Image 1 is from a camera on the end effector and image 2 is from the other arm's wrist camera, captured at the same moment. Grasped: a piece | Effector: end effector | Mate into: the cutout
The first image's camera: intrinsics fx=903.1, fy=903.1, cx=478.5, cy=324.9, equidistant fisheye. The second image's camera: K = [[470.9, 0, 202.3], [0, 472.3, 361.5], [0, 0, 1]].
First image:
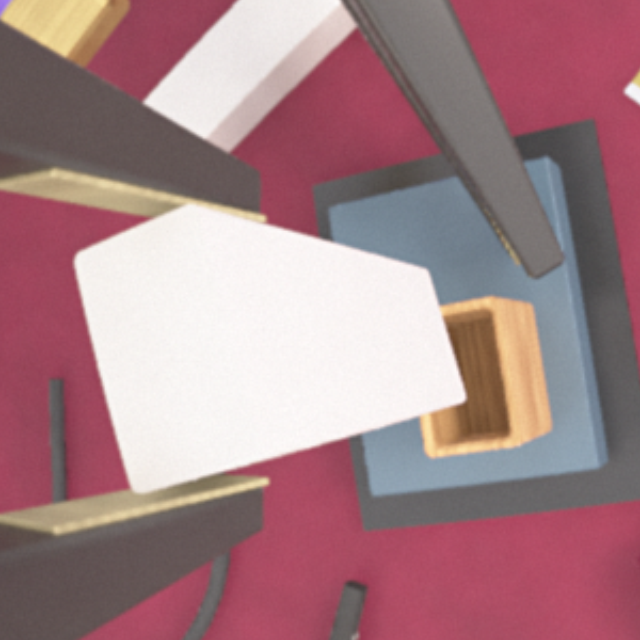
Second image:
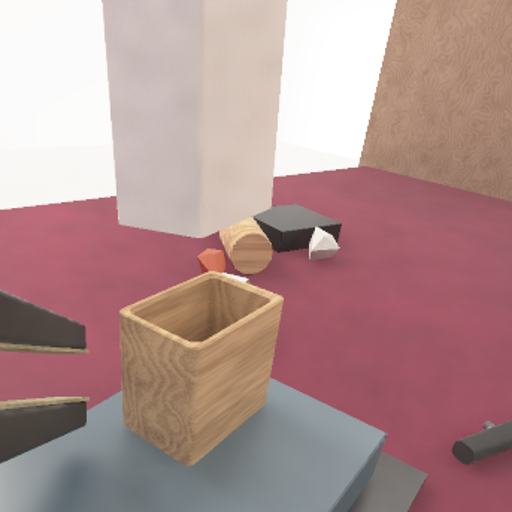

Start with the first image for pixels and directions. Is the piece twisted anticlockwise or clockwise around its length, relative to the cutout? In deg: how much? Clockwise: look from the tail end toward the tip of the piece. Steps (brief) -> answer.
Across its tip, its midline runs from (387, 280) to (427, 412)
Matched to the cutout, that would run from (396, 278) to (418, 414)
So it's rolled about 8° anticlockwise
So: 8° anticlockwise
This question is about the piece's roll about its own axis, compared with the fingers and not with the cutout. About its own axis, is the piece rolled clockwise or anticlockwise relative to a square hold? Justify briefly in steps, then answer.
Across its tip, its midline runs from (387, 280) to (427, 412)
Square in the fingers, that would run from (406, 277) to (408, 415)
So it's rolled about 17° anticlockwise
So: anticlockwise
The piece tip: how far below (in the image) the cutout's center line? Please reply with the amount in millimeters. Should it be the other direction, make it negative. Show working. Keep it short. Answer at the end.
Tip at (407, 346), cutout at (461, 378)
Gap along the axis ≈ 26.7 mm
Pushed straight in, it lands at (443, 346)
Its miss has a component of 33.0 px toward the top of the picture
Scale that way ≈ 3.69 px/mm
Offset = 33.0 / 3.69 = 8.9 mm
So: -8.9
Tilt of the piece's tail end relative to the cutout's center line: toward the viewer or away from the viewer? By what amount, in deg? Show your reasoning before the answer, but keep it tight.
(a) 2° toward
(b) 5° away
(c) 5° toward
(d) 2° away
Tip at (407, 346)
50 mm back along its center line: (331, 348)
If it were straight, that would be at (311, 347)
The difference has a component of 19.5 px toward the viewer
At about 4.62 px/mm, that's 19.5 / 4.62 = 4.2 mm
Its tail end leans asin(4.2 / 50) = 5° that way, so its tip points away from the viewer
So: c
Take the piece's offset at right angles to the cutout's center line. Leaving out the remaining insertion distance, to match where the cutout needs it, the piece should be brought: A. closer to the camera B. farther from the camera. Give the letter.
A
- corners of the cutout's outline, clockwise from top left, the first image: (413, 320), (490, 306), (511, 437), (433, 447)
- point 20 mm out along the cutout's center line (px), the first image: (436, 381)
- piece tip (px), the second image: (200, 215)
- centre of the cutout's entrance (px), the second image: (205, 303)
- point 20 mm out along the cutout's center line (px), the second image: (211, 231)
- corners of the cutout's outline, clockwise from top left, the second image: (130, 310), (213, 274), (274, 297), (196, 342)
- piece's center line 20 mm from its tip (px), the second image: (201, 114)
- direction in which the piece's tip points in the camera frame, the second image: [-0.01, 0.87, 0.49]
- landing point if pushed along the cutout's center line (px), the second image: (193, 319)
